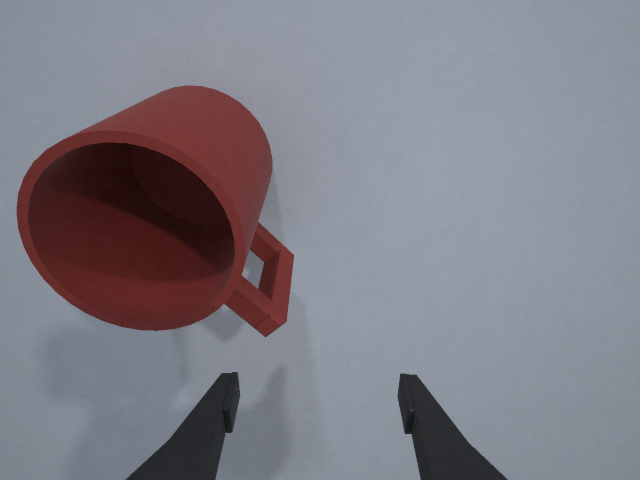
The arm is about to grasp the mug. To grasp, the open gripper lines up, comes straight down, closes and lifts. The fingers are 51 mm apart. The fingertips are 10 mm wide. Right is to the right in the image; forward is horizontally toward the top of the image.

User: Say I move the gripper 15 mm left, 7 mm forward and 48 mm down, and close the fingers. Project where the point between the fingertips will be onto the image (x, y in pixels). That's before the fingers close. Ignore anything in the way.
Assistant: (282, 283)

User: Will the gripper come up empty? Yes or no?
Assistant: Yes

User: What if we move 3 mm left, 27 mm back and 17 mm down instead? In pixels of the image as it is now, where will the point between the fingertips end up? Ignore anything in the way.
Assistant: (311, 402)

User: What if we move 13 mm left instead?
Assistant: (277, 383)

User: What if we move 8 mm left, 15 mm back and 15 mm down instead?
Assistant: (296, 383)

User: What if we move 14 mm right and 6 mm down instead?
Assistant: (360, 371)
